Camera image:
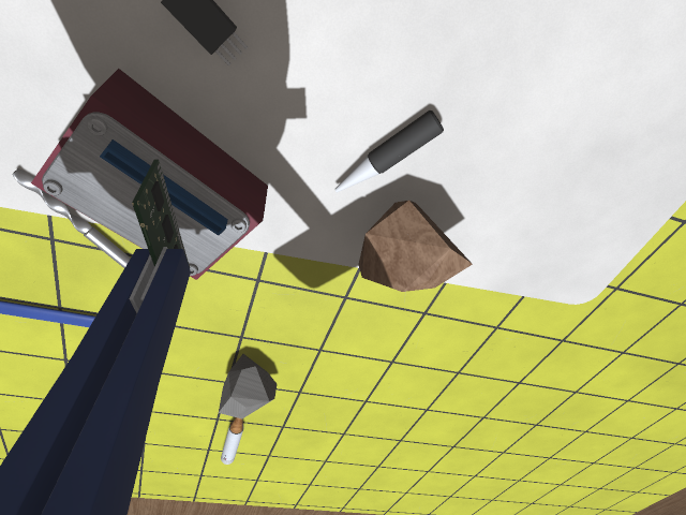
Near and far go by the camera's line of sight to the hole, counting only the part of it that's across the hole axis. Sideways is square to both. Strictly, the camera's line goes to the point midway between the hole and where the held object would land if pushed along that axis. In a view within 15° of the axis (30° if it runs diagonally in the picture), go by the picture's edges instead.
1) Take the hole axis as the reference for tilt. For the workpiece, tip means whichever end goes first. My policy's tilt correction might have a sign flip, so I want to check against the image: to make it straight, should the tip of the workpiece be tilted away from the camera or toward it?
The tip should be tilted toward the camera.
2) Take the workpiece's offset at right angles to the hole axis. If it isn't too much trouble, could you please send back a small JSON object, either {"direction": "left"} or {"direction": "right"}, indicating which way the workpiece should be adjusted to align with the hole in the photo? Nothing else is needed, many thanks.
{"direction": "left"}
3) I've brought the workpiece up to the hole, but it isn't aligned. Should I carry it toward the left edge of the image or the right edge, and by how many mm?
The left edge, 6 mm
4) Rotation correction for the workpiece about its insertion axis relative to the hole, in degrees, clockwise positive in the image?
-43
